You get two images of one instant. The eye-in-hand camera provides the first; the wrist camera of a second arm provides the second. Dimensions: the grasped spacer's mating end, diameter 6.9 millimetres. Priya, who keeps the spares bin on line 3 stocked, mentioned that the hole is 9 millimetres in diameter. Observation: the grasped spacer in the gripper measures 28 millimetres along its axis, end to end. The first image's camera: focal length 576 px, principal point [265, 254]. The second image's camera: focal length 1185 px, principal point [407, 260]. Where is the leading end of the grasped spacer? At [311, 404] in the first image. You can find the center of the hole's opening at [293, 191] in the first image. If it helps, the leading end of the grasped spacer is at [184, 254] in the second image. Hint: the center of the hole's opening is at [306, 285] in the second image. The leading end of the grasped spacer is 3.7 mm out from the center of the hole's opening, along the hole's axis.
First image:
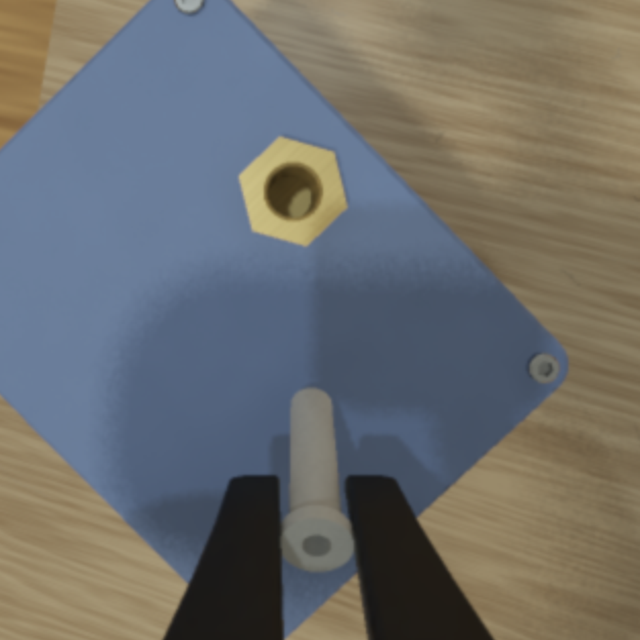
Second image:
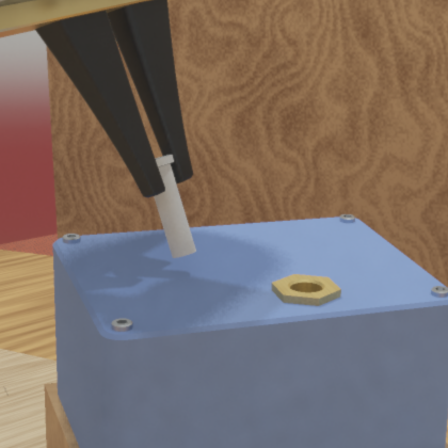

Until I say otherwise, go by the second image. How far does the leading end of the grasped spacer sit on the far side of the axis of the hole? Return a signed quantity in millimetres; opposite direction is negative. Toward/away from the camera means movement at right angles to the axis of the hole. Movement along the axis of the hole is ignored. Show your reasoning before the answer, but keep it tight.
Leading end at [184, 254], hole at [306, 285]
Gap along the axis ≈ 3.7 mm
Pushed straight in, it lands at [184, 266]
Its miss has a component of 16.4 px further from the camera
Scale that way ≈ 1.26 px/mm
Offset = 16.4 / 1.26 = 13.0 mm
Final answer: +13.0

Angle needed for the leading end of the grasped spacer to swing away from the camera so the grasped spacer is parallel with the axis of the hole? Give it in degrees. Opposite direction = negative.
+11
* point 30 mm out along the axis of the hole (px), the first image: [301, 175]
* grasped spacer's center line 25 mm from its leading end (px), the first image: [315, 527]
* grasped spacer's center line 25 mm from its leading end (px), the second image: [158, 168]
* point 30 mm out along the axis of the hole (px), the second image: [311, 181]
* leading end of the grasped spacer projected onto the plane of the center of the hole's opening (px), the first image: [309, 398]

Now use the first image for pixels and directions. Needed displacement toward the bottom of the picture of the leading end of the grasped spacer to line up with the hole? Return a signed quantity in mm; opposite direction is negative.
-36.3

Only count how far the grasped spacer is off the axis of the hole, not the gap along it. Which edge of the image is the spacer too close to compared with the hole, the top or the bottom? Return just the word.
bottom
